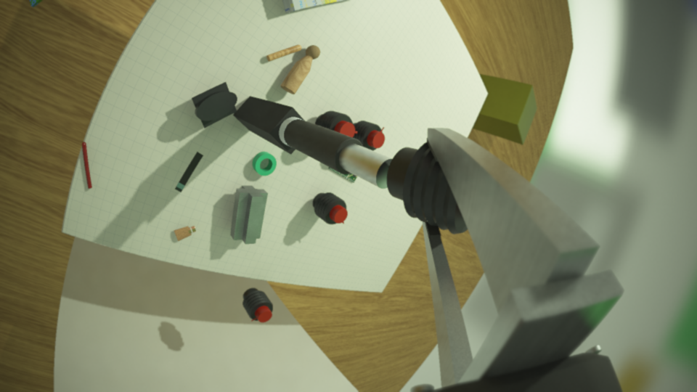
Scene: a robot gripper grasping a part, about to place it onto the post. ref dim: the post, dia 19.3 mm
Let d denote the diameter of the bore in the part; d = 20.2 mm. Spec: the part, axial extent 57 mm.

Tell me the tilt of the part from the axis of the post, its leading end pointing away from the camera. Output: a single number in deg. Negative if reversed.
-2
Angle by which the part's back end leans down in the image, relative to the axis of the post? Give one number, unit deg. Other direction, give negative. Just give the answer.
-6
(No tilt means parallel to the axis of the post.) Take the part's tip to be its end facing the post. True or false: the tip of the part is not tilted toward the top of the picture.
True
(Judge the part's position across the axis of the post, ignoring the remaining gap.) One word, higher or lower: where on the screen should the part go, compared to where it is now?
lower
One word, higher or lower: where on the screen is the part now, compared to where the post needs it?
higher
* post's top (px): (387, 174)
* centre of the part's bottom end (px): (402, 172)
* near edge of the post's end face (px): (377, 169)
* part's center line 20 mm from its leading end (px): (432, 181)
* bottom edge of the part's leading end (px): (394, 197)
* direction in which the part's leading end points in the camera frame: [-0.69, -0.29, 0.67]
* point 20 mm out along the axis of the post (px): (412, 185)
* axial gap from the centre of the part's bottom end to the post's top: 9.9 mm
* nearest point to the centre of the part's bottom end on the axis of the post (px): (399, 179)
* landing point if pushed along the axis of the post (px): (390, 167)
